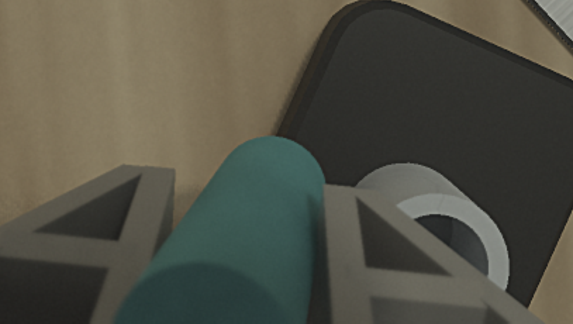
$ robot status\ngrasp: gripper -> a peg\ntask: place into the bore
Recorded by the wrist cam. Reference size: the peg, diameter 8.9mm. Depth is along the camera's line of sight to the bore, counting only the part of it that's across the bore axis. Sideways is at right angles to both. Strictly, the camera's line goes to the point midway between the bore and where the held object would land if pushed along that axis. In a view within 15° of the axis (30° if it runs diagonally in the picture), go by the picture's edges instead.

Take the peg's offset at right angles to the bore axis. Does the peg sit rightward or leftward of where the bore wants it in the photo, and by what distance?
Leftward, 9.0 mm
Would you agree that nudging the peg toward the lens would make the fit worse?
Yes
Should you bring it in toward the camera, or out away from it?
Out away from it
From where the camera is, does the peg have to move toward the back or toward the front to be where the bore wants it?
back
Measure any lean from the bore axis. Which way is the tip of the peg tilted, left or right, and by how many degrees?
Right, 8 degrees
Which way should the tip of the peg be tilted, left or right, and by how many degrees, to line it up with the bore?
Left, 8 degrees
